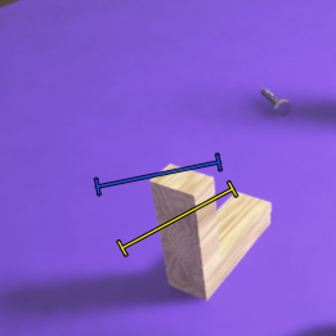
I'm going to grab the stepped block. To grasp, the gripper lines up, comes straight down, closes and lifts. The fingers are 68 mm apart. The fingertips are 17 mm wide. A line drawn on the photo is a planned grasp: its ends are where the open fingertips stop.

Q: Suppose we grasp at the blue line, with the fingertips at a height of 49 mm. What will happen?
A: The fingers miss it, and close on air.
